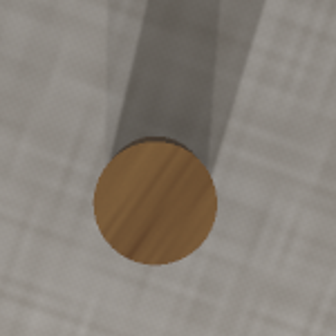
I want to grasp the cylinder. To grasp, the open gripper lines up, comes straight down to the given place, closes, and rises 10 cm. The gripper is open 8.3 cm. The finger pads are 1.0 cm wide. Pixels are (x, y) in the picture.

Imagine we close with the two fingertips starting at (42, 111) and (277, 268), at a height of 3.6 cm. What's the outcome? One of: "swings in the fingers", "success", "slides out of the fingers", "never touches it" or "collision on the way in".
success
